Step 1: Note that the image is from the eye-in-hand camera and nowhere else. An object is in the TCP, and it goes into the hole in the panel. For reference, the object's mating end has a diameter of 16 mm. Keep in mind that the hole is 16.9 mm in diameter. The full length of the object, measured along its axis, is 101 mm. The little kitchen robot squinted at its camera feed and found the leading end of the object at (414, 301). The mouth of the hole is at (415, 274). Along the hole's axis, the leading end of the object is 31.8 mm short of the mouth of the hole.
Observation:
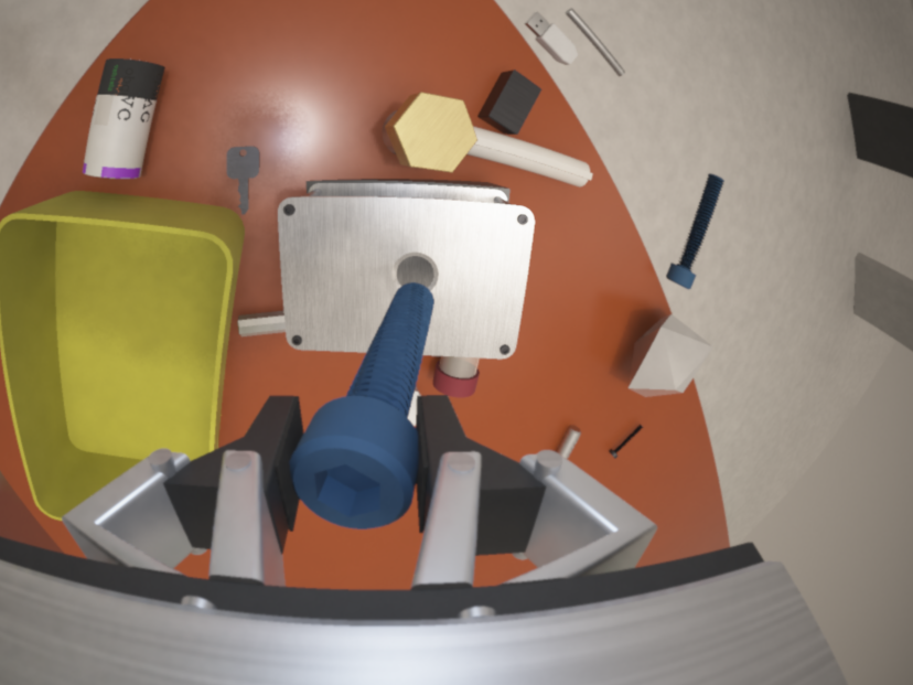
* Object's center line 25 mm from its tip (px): (404, 327)
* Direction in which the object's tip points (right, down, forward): [0.17, -0.50, 0.85]
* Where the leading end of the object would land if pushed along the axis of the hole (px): (414, 276)
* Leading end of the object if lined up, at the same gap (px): (415, 299)
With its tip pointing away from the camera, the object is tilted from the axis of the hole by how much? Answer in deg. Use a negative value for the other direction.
0
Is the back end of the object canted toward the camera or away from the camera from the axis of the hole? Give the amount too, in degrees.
0°
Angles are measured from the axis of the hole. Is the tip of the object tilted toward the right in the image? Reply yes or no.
yes
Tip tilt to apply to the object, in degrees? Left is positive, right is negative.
+7°
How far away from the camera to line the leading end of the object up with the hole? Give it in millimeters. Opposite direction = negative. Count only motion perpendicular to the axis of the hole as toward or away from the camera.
-1
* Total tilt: 7°
